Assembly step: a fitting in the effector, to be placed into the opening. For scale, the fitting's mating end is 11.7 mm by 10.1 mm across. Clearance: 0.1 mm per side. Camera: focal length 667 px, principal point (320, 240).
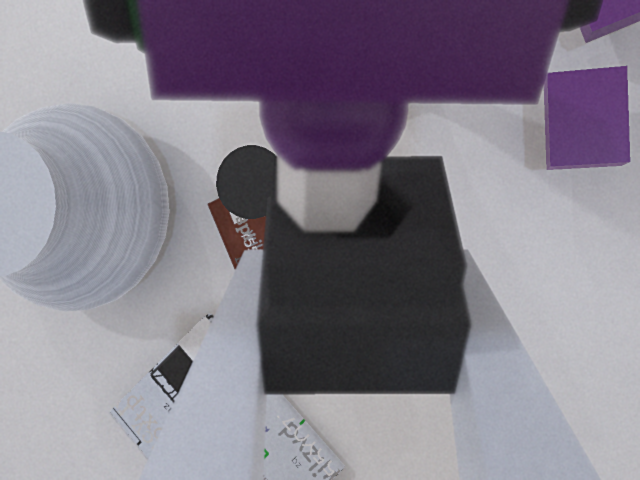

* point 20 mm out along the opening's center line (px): (370, 53)
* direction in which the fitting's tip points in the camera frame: [-0.04, 0.74, 0.67]
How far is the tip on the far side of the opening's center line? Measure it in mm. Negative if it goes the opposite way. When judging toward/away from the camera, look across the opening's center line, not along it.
-1
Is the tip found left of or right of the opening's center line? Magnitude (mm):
left, 4 mm
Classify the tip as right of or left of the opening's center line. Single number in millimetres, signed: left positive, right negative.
4
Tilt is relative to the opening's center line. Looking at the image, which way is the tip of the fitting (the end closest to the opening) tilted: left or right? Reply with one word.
left
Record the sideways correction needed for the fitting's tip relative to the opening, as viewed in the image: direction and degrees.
Right, 3°
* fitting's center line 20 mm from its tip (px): (336, 47)
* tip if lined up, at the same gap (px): (362, 201)
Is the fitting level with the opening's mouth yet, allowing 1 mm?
yes
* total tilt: 3°
